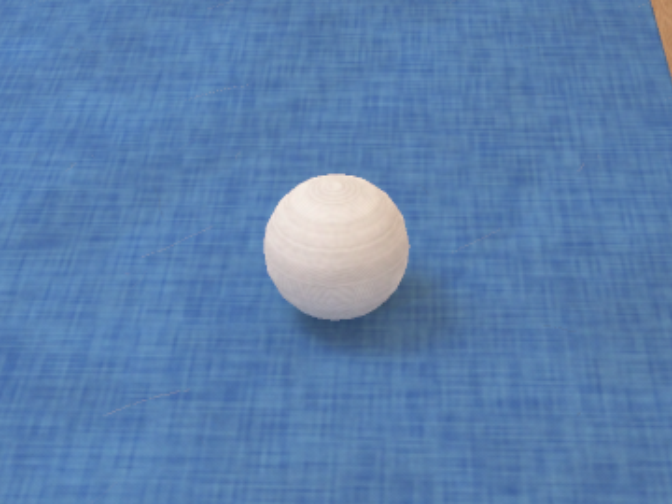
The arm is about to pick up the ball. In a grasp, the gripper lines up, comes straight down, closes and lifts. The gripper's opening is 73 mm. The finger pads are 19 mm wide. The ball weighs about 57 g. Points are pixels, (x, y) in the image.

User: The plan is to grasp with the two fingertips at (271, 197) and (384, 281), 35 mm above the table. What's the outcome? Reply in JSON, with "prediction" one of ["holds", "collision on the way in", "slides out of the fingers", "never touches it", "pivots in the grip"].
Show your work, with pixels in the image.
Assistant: Way in: clear.
The fingers overlap it by 22 mm from their tips.
Width at the pads: 54 mm
Once gripped, the pads press on it about 10° from head-on.
Weight: about 57 g
Center of mass: (336, 247), 5 mm horizontally from the middle of where it's gripped
The pads can hold that.
Answer: {"prediction": "holds"}
